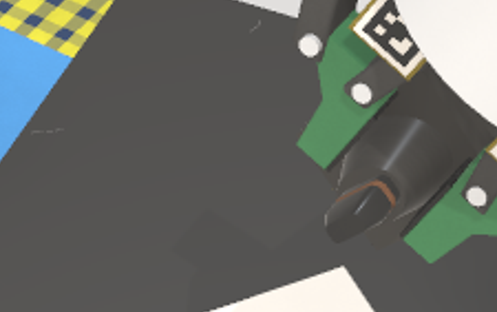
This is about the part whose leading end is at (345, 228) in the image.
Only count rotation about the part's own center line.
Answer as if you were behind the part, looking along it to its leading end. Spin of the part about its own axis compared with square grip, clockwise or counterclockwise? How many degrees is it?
counterclockwise, 17°
